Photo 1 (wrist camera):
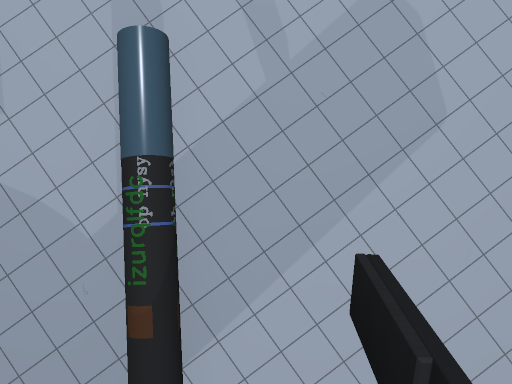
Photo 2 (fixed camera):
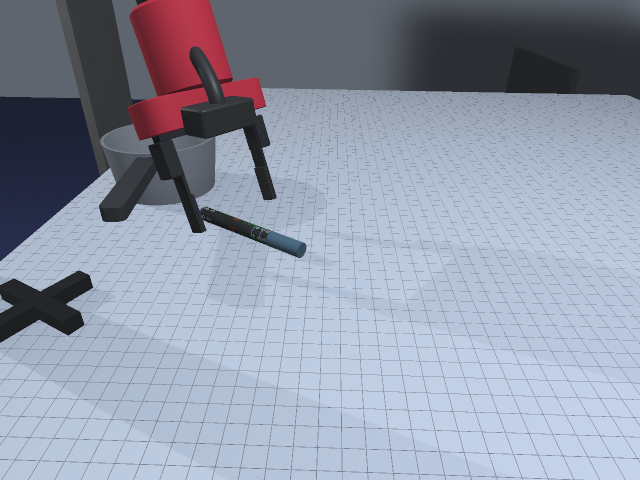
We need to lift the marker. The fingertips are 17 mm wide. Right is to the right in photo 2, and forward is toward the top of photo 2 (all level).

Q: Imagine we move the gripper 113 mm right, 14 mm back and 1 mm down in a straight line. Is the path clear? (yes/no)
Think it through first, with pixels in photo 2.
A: Path of the gripper's tip: (237, 214) to (346, 222)
Height above the table: 31 mm to 30 mm
Nothing is in the way.
Answer: yes
